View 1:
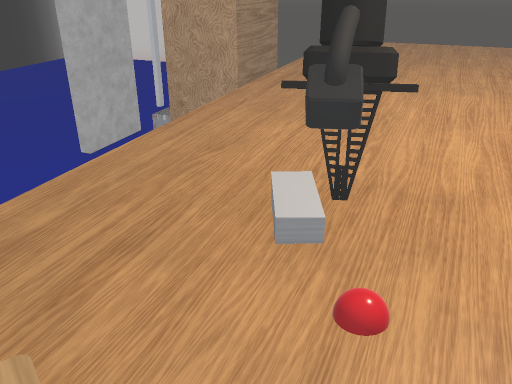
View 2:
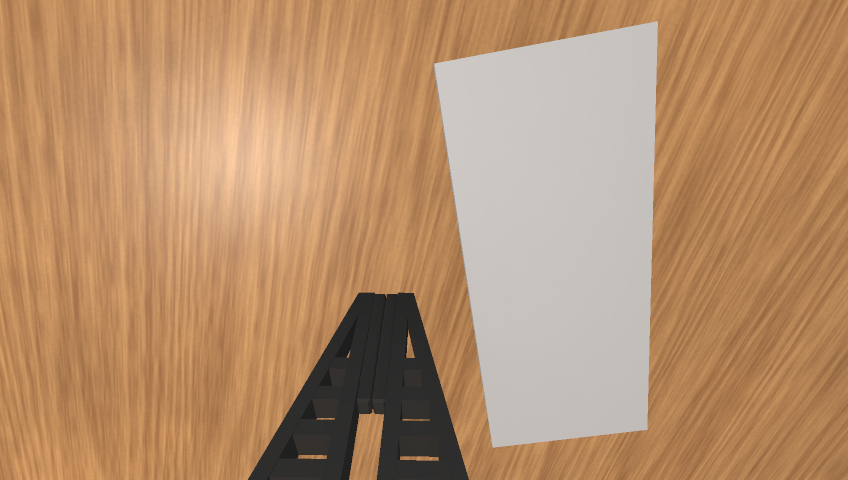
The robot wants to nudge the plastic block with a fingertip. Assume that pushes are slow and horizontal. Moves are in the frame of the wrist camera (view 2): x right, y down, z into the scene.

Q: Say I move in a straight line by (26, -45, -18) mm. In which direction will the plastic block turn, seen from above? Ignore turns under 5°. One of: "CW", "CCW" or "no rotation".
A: CW

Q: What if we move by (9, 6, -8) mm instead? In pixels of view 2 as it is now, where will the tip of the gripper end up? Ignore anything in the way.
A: (426, 331)
